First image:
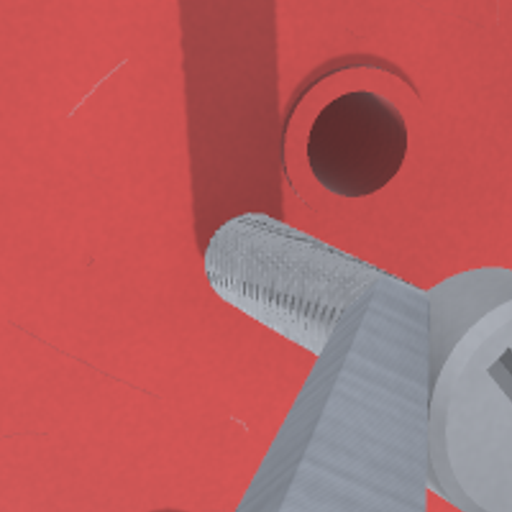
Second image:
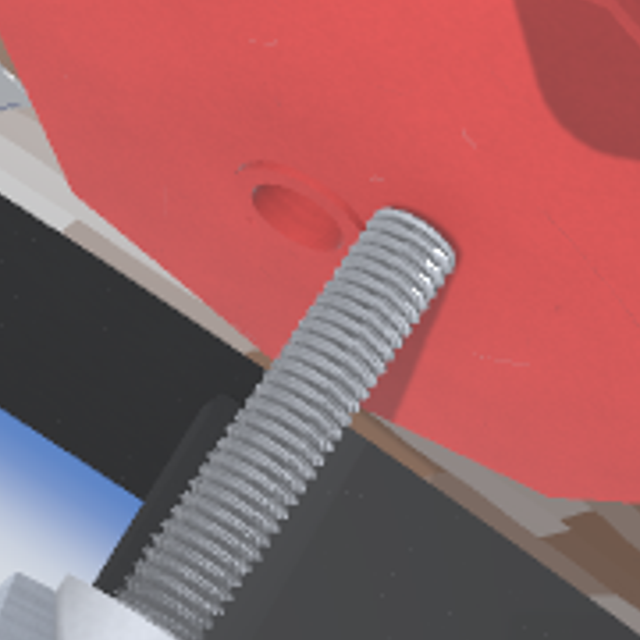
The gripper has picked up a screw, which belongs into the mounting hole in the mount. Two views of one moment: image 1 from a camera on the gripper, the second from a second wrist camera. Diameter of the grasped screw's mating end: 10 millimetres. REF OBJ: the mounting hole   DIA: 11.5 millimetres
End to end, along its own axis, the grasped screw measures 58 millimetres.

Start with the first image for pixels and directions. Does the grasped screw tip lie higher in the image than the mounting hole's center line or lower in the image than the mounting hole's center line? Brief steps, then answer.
Tip at (247, 258), mounting hole at (358, 144)
Gap along the axis ≈ 0.6 mm
Pushed straight in, it lands at (245, 257)
Its miss has a component of 95.8 px toward the bottom of the picture
Scale that way ≈ 9.11 px/mm
Offset = 95.8 / 9.11 = 10.5 mm
Final answer: lower
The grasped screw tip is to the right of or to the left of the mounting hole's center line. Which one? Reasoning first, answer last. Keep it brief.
Tip at (247, 258), mounting hole at (358, 144)
Gap along the axis ≈ 0.6 mm
Pushed straight in, it lands at (245, 257)
Its miss has a component of 117.9 px to the left
Scale that way ≈ 8.99 px/mm
Offset = 117.9 / 8.99 = 13.1 mm
Final answer: left
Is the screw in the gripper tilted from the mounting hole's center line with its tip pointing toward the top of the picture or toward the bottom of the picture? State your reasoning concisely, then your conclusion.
Tip at (247, 258)
50 mm back along its center line: (491, 387)
If it were straight, that would be at (459, 436)
The difference has a component of 41.0 px toward the top of the picture
At about 11.41 px/mm, that's 41.0 / 11.41 = 3.6 mm
Its tail end leans asin(3.6 / 50) = 4° that way, so its tip points toward the bottom of the picture
Final answer: down
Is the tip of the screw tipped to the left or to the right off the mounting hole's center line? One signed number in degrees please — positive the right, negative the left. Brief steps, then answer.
Tip at (247, 258)
50 mm back along its center line: (491, 387)
If it were straight, that would be at (459, 436)
The difference has a component of 34.0 px to the right
At about 11.36 px/mm, that's 34.0 / 11.36 = 3.0 mm
Its tail end leans asin(3.0 / 50) = 3° that way, so its tip points to the left
Final answer: -3
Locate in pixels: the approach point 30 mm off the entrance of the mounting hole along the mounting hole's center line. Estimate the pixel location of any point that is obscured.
(487, 220)
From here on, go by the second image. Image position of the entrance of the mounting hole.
(297, 218)
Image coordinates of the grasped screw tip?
(416, 237)
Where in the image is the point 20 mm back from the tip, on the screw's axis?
(310, 393)
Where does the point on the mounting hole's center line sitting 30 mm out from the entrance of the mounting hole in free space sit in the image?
(156, 442)
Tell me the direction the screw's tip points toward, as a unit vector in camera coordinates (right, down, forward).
[0.56, -0.82, 0.08]
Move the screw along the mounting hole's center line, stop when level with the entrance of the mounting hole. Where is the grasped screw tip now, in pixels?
(418, 233)
